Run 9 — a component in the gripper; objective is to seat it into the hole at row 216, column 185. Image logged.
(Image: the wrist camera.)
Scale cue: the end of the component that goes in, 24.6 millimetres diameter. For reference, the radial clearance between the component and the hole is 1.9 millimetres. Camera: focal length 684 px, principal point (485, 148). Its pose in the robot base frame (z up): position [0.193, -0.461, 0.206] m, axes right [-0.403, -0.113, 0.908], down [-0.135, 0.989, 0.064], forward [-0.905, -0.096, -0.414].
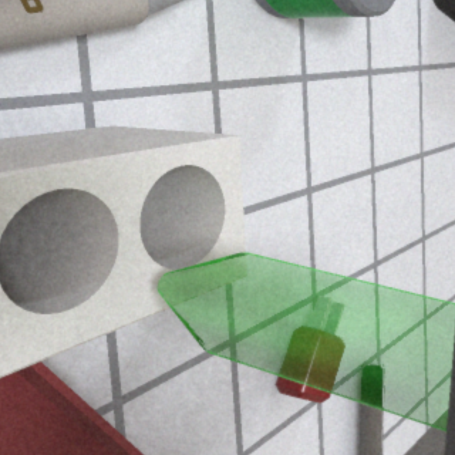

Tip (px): (167, 284)
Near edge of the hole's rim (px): (142, 207)
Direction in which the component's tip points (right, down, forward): [-0.91, -0.13, 0.40]
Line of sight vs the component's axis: 45°
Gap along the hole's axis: 8.1 mm
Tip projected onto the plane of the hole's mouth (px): (145, 279)
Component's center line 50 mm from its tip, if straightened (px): (329, 317)
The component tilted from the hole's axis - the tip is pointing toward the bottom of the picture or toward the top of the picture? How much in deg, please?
Up, 3°
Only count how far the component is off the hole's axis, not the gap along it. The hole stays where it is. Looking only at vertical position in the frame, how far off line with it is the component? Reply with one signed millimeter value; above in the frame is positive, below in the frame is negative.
-17.7 mm
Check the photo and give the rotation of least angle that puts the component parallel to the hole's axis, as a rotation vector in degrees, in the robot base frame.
[3, 1, 0]
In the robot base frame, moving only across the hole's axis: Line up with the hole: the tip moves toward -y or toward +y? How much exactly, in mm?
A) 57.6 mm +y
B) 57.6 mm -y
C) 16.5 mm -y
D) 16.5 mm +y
C
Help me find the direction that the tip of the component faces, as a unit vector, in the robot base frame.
[0.02, -0.06, -1.00]
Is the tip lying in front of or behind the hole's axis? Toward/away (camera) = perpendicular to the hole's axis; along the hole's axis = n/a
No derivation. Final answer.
In front
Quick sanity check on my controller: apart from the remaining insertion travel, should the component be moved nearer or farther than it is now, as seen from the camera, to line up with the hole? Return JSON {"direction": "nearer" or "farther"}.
{"direction": "farther"}
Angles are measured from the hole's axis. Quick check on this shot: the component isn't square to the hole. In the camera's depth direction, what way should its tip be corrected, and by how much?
Away from the camera, 2°
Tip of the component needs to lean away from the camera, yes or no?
Yes
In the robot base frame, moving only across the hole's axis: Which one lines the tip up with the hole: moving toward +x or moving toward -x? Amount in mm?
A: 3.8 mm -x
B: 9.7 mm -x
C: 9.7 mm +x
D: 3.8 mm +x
B
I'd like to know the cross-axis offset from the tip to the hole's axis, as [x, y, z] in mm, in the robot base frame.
[-9.7, -16.5, 0.0]
